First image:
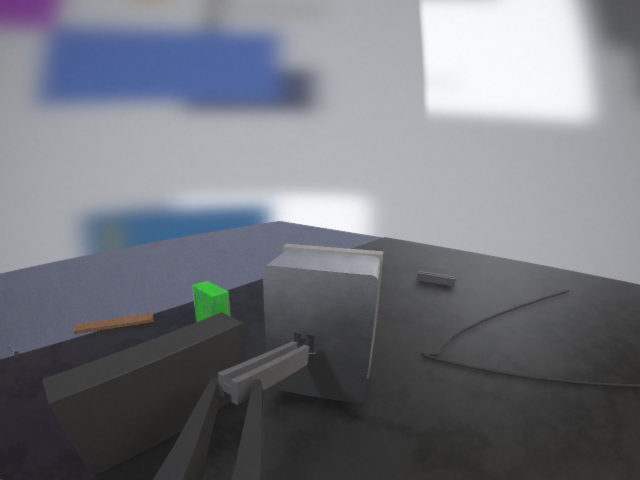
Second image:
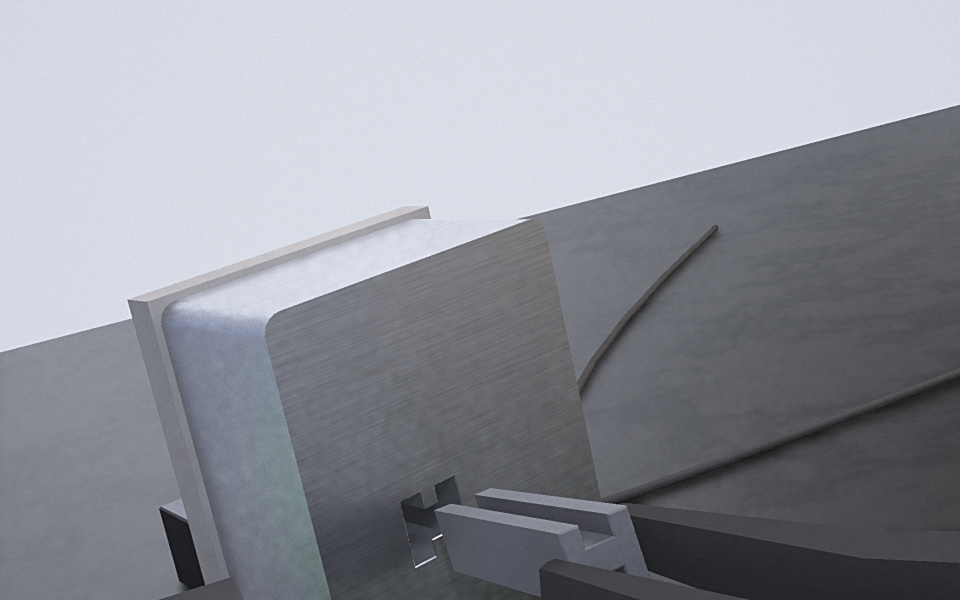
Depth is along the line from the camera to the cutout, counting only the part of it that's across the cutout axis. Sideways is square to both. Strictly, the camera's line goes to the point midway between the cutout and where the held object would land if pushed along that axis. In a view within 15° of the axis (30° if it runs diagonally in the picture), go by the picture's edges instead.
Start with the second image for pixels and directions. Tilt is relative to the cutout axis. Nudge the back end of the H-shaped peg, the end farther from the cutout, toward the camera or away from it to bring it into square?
Away from it
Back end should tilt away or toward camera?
away
